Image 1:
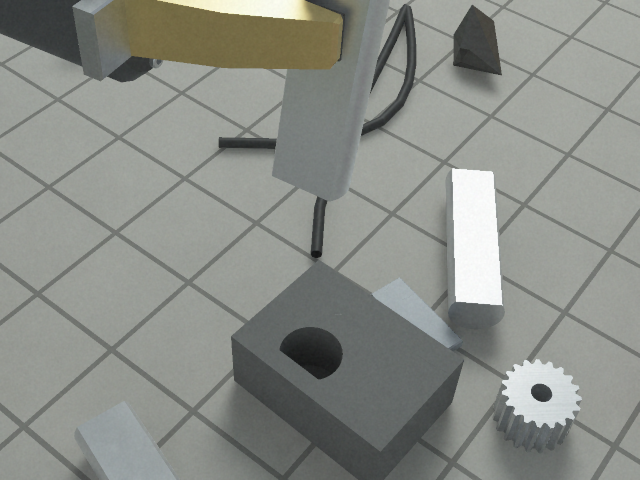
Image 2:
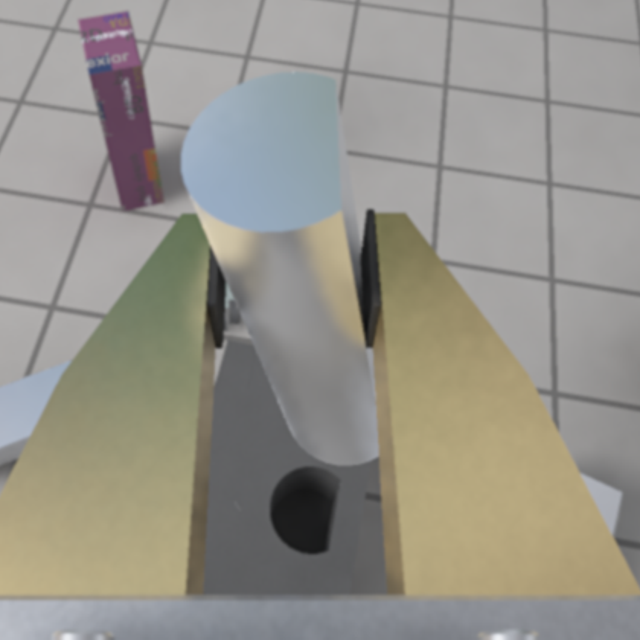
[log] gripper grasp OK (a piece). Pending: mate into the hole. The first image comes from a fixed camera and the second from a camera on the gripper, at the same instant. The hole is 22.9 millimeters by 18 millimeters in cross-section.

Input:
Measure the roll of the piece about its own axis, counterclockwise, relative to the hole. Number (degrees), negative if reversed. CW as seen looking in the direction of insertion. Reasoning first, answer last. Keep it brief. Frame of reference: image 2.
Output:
Across its bottom, its midline runs from [298, 406] to [394, 400]
Matched to the hole, that would run from [299, 396] to [393, 411]
So it's rolled about 12° counterclockwise
=> +12
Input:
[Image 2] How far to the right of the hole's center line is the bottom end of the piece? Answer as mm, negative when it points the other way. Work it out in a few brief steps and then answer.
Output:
Bottom at [345, 403], hole at [311, 509]
Gap along the axis ≈ 88.3 mm
Pushed straight in, it lands at [315, 517]
Its miss has a component of 4.2 px right
Scale that way ≈ 3.67 px/mm
Offset = 4.2 / 3.67 = 1.1 mm
=> +1.1
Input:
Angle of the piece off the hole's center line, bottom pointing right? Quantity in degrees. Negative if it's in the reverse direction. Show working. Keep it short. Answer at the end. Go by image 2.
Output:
Bottom at [345, 403]
50 mm back along its center line: [310, 263]
If it were straight, that would be at [380, 271]
The difference has a component of 69.6 px left
At about 7.49 px/mm, that's 69.6 / 7.49 = 9.3 mm
Its tail end leans asin(9.3 / 50) = 11° that way, so its bottom points right
=> +11
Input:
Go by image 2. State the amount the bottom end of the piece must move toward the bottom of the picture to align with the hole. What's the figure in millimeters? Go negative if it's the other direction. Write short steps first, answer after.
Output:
Bottom at [345, 403], hole at [311, 509]
Gap along the axis ≈ 88.3 mm
Pushed straight in, it lands at [315, 517]
Its miss has a component of 8.0 px toward the bottom of the picture
Scale that way ≈ 3.89 px/mm
Offset = 8.0 / 3.89 = 2.1 mm
=> -2.1
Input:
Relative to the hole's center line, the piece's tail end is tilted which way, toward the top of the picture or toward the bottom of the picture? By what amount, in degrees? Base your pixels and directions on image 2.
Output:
2 deg up
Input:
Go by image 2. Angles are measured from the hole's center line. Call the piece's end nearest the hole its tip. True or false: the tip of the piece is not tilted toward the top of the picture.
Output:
True
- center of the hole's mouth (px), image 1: [310, 353]
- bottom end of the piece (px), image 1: [311, 177]
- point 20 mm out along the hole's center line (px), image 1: [312, 320]
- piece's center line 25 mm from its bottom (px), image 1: [324, 102]
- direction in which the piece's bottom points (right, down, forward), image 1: [-0.15, 0.75, 0.64]
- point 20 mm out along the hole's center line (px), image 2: [315, 489]
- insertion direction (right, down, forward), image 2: [-0.03, 0.58, 0.81]
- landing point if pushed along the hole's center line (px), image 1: [304, 353]
